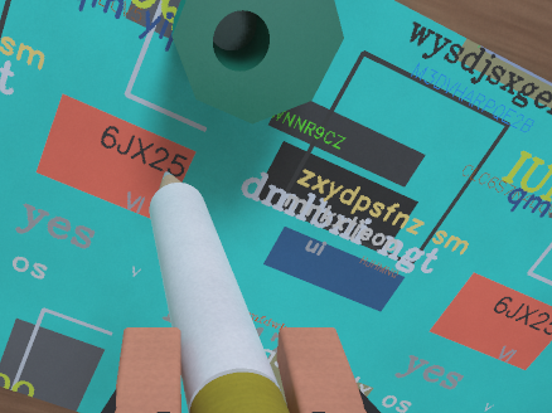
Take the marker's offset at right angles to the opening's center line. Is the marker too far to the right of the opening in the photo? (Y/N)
N
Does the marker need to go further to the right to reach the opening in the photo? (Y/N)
Y
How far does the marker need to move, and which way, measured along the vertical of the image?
37.5 mm toward the top
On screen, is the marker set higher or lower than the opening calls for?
lower
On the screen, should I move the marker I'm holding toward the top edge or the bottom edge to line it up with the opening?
top
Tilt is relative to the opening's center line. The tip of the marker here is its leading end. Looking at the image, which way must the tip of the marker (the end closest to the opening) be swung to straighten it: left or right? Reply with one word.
right
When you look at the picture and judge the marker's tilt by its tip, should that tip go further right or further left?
The tip should go further right.
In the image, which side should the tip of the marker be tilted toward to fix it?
Right
